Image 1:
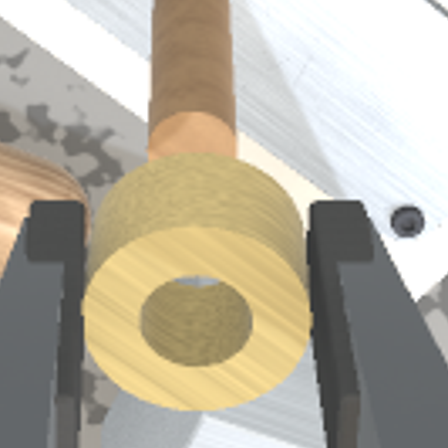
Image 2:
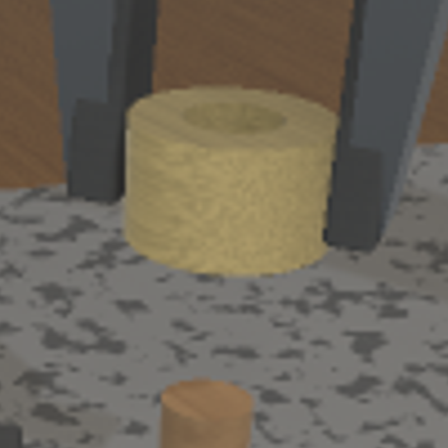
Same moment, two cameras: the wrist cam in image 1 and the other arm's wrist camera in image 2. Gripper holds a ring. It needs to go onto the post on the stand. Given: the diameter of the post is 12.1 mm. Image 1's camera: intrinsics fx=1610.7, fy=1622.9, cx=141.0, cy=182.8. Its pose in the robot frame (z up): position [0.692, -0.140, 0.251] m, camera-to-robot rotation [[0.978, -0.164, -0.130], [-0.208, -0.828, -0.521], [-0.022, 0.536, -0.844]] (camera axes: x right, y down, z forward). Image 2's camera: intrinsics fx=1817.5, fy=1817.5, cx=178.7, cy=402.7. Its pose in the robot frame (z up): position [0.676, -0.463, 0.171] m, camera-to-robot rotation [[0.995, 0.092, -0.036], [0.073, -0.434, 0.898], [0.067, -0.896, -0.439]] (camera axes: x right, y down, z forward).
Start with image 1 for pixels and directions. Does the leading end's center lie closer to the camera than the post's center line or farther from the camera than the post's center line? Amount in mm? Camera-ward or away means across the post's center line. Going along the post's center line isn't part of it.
closer, 0.6 mm
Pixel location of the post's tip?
(192, 151)
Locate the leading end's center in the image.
(198, 243)
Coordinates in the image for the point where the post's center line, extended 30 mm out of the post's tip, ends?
(193, 284)
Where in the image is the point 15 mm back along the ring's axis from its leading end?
(196, 318)
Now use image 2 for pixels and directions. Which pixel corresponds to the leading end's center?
(226, 238)
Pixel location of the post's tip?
(207, 399)
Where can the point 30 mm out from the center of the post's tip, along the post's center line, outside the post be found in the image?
(225, 181)
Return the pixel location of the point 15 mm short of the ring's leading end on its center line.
(233, 122)
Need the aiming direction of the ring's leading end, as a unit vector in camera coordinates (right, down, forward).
[-0.04, 0.90, 0.44]
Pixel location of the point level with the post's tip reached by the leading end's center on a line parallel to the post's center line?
(213, 398)
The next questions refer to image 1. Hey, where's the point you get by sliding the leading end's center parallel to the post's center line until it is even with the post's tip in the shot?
(196, 147)
